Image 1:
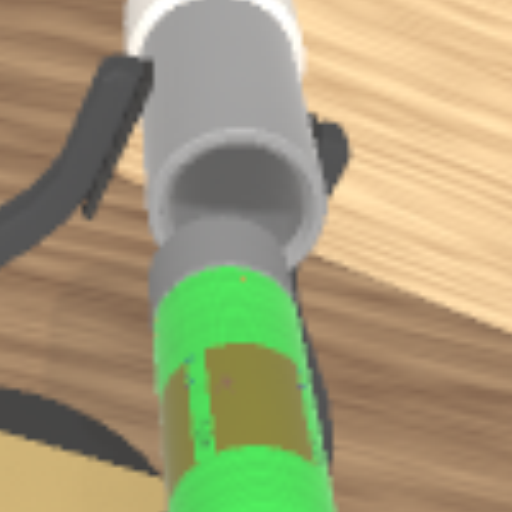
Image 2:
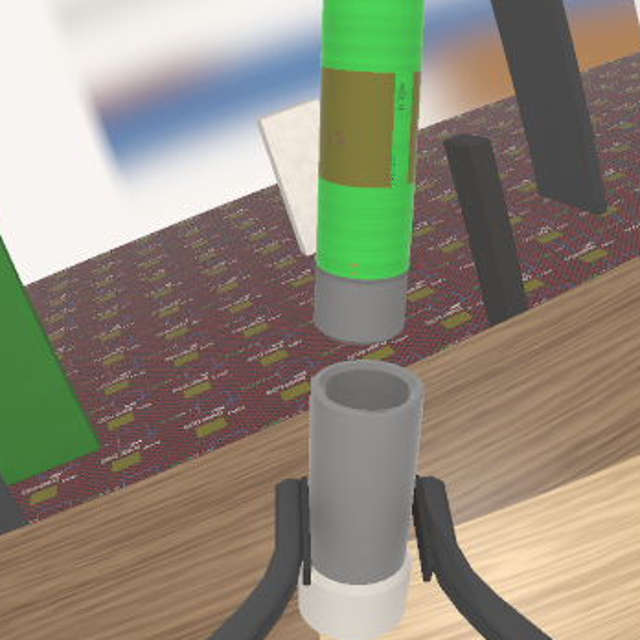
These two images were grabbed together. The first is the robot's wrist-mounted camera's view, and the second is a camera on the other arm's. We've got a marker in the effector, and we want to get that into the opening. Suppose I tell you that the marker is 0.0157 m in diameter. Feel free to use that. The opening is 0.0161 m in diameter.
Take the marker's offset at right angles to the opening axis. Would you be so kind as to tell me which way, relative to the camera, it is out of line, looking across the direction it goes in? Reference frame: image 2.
Toward the camera

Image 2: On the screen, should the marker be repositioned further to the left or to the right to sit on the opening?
It should be repositioned further to the right.
